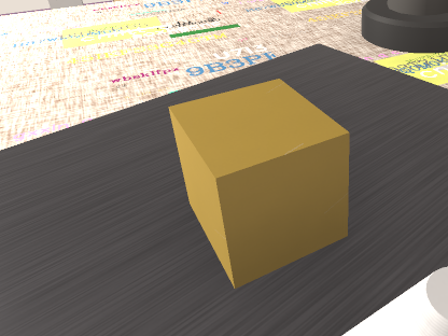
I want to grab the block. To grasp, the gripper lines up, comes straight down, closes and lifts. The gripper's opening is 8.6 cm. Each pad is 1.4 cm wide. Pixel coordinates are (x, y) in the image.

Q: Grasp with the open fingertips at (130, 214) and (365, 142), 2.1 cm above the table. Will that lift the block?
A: Yes
